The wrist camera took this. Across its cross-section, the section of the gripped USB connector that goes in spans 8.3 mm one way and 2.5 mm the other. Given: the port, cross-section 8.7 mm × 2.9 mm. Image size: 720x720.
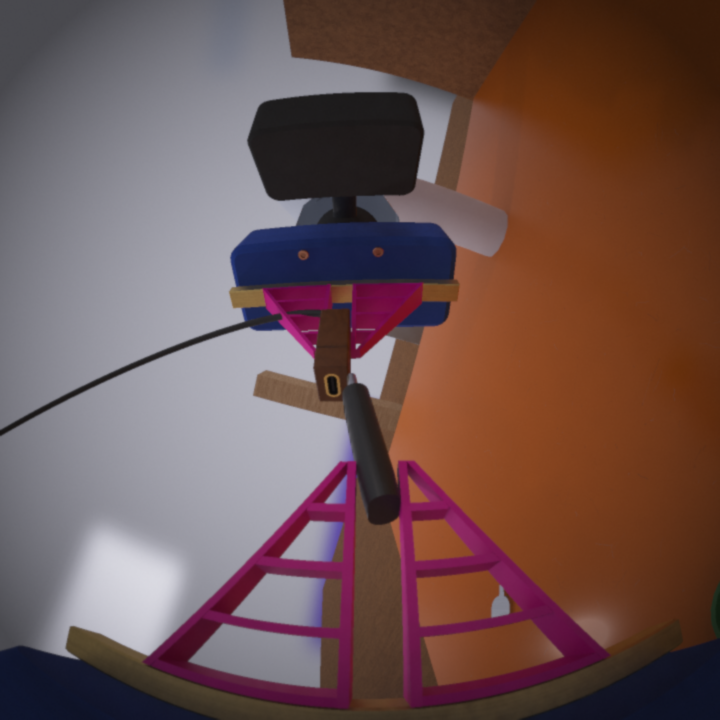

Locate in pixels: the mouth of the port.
[332, 385]
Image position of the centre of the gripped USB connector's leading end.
[352, 384]
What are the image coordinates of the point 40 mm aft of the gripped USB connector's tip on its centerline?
[382, 504]
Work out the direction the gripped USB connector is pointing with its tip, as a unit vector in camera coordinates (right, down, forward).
[-0.16, -0.51, 0.85]
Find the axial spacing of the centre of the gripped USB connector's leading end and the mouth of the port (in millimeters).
3 mm
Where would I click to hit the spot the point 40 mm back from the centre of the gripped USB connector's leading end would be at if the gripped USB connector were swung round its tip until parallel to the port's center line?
[350, 525]
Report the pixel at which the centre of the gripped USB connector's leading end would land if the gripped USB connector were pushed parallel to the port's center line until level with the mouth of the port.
[352, 376]
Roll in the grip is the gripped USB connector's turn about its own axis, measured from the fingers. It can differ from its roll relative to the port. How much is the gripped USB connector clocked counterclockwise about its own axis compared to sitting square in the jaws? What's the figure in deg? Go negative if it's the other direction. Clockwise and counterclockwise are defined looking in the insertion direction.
1
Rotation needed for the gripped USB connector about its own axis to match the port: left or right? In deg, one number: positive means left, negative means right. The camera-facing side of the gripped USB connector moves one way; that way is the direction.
0
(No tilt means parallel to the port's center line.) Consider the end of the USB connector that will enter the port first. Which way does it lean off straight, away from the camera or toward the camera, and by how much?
Away from the camera, 14°
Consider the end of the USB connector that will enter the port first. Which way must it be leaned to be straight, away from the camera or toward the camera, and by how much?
Toward the camera, 14°
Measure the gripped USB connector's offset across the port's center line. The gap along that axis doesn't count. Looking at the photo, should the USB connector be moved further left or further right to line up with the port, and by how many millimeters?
Further left, 6 mm
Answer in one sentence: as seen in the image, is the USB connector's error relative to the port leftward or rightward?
Its error is rightward.
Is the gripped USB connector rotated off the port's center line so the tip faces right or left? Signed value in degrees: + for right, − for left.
-8
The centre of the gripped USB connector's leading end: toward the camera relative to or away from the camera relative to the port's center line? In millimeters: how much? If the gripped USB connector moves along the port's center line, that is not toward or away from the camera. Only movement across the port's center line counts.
Toward, 4 mm
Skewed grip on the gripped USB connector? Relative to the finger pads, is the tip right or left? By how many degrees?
Left, 10°
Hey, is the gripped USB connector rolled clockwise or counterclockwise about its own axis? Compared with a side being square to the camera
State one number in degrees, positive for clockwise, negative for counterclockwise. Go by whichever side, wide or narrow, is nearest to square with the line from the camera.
8
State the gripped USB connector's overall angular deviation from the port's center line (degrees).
16°
